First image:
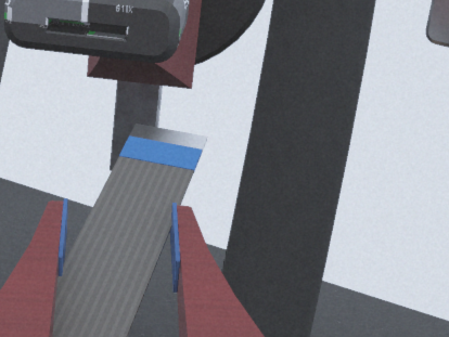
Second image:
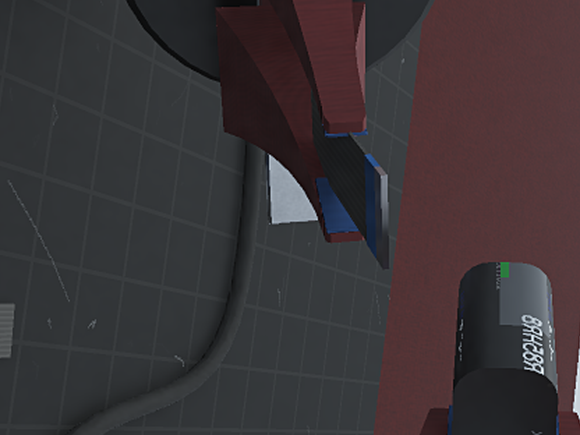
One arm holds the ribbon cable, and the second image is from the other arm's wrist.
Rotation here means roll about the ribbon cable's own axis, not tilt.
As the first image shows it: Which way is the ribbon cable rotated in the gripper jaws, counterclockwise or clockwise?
counterclockwise
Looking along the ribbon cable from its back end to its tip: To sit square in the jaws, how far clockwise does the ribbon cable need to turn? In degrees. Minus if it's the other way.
2
